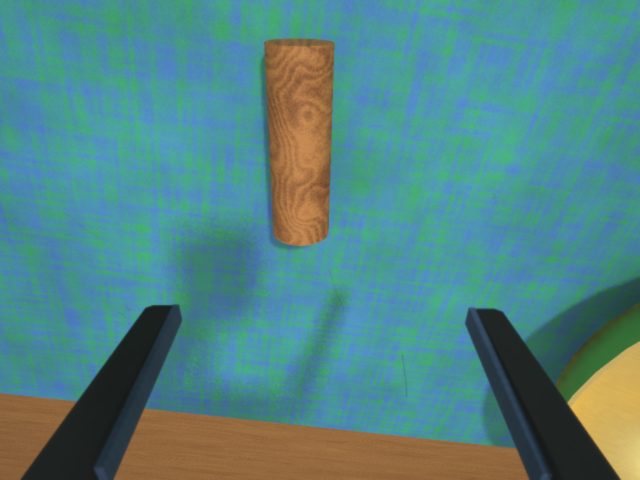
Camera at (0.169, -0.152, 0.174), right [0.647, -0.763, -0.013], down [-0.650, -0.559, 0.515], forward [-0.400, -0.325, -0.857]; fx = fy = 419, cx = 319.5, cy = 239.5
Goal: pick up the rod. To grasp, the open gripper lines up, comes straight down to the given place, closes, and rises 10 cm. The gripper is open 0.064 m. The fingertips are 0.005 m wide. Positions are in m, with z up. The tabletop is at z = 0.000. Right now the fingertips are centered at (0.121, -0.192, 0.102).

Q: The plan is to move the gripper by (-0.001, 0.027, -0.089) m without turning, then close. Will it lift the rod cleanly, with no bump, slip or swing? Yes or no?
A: Yes

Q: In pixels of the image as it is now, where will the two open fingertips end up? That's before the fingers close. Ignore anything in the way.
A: (186, 125) and (352, 126)

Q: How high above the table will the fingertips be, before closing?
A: 0.013 m
